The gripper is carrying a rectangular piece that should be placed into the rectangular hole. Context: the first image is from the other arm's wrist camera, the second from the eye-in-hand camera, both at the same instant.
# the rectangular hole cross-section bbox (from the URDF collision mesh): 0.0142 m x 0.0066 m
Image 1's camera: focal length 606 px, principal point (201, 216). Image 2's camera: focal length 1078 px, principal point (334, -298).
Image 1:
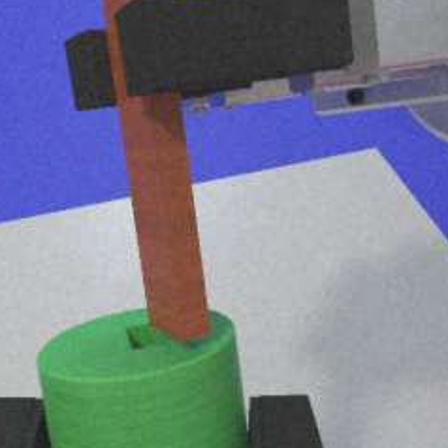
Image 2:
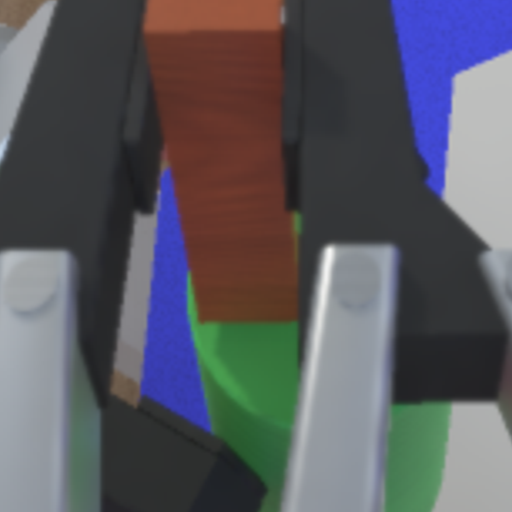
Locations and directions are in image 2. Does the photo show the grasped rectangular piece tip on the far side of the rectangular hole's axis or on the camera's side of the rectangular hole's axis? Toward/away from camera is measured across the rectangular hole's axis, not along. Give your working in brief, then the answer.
Image 2: tip at (250, 299), rectangular hole at (323, 285)
Image 1: tip at (179, 329), rectangular hole at (144, 334)
Let g be the gap along the axis, d the offset away from image 2's camera, and s the offset to the right in image 2
s ≈ -10.3 mm
In image 2 it looks -1.2 mm out along the axis: 0.42 g + 0.9 d + 0.06 s = -1.2
In image 1 it looks 0.0 mm out along the axis: 0.95 g - 0.15 d + 0.28 s = 0.0
Solving: g = 2.7 mm, d = -1.9 mm
Answer: camera's side

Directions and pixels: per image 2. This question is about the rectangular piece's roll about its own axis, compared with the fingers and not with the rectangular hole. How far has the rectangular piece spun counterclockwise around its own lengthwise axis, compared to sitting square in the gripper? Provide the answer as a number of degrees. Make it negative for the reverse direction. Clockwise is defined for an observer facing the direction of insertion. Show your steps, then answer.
Across its tip, its midline runs from (200, 300) to (299, 298)
Square in the fingers, that would run from (200, 300) to (299, 298)
So it's rolled about 0°
Answer: 0

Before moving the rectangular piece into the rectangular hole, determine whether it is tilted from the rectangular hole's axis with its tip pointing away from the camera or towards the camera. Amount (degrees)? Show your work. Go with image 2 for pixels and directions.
Tip at (250, 299)
50 mm back along its center line: (223, 84)
If it were straight, that would be at (223, 84)
The difference has a component of 0.0 px away from the camera
At about 7.94 px/mm, that's 0.0 / 7.94 = 0.0 mm
Its rear end leans asin(0.0 / 50) = 0° that way
Answer: 0 degrees

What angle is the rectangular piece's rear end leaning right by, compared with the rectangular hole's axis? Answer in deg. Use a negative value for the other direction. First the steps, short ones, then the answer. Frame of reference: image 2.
Tip at (250, 299)
50 mm back along its center line: (223, 84)
If it were straight, that would be at (223, 84)
The difference has a component of 0.0 px left
At about 9.16 px/mm, that's 0.0 / 9.16 = 0.0 mm
Its rear end leans asin(0.0 / 50) = 0° that way
Answer: 0

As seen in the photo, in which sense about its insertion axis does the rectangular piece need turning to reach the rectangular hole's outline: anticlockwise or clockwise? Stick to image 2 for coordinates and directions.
clockwise
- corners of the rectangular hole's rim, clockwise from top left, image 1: (124, 327), (155, 321), (166, 342), (132, 349)
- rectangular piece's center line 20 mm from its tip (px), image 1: (164, 225)
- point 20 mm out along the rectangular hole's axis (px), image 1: (130, 238)
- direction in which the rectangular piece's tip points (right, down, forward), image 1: [0.13, 0.98, 0.15]
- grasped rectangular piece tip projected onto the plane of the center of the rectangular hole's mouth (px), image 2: (251, 309)
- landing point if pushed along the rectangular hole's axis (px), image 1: (181, 342)

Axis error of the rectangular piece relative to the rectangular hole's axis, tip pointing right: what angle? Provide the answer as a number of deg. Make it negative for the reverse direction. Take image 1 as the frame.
0

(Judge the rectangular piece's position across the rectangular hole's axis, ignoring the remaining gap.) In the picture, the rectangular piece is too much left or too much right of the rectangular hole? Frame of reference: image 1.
Too much right

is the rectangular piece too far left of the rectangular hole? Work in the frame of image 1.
no
